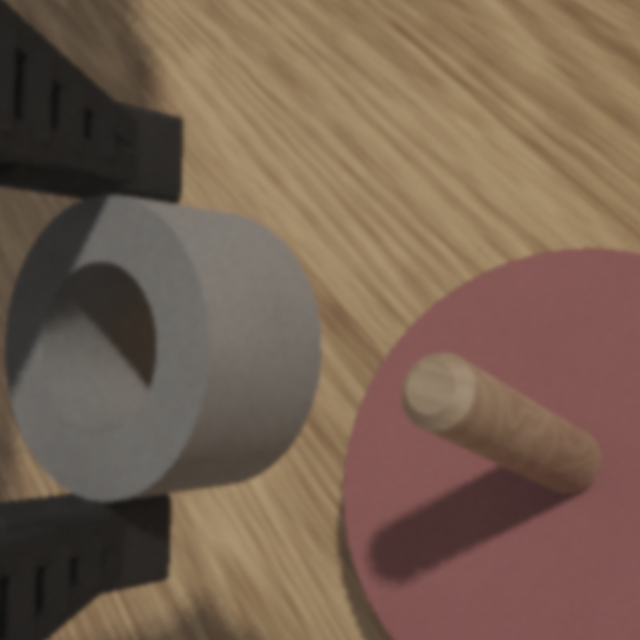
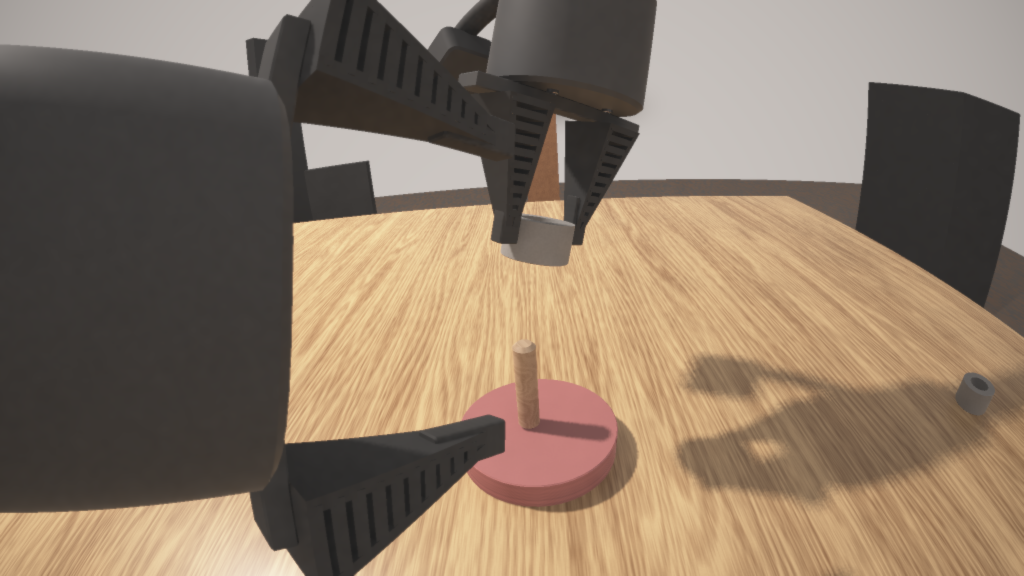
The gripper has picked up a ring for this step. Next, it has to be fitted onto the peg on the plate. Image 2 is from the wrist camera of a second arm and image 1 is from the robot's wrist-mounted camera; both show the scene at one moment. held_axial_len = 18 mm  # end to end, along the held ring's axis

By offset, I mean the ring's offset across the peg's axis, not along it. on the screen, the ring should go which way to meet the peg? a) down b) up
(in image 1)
b
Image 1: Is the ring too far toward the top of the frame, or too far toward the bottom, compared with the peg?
Too far toward the bottom
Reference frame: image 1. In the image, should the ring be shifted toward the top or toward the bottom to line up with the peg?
Toward the top
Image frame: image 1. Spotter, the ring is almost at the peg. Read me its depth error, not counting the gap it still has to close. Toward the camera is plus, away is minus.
-0.8 mm
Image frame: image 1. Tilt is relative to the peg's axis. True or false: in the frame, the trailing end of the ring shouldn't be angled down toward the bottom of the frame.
True
